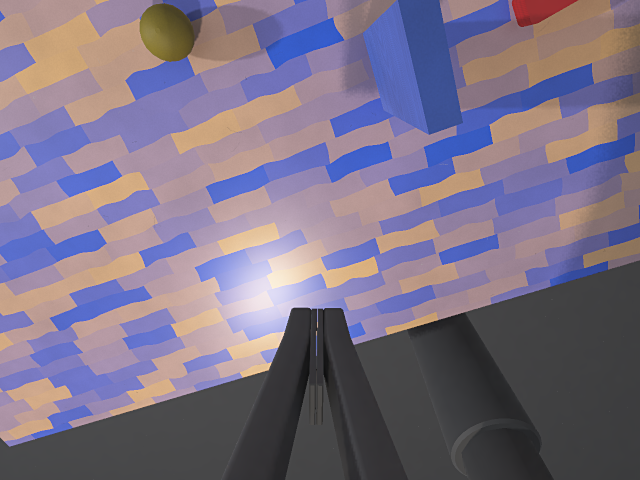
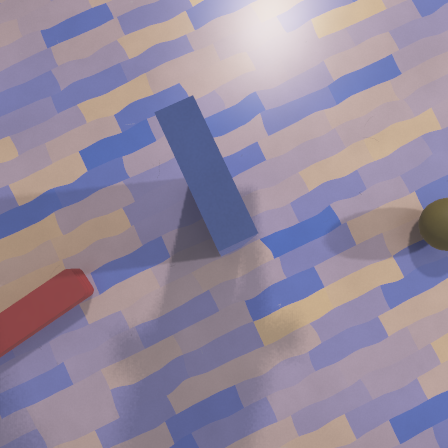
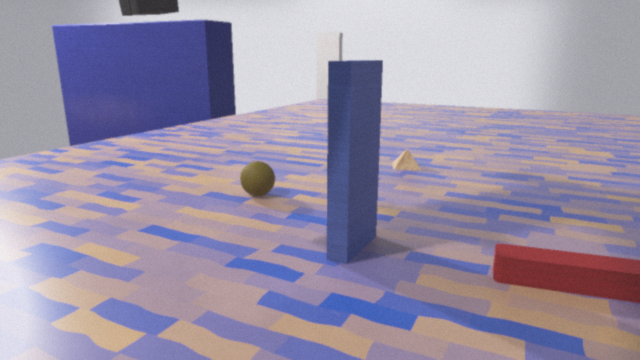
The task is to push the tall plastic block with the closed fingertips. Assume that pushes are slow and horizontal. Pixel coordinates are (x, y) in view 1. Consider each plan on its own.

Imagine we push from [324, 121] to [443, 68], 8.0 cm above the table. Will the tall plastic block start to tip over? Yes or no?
Yes

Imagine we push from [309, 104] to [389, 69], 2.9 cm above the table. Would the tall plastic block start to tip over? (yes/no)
yes
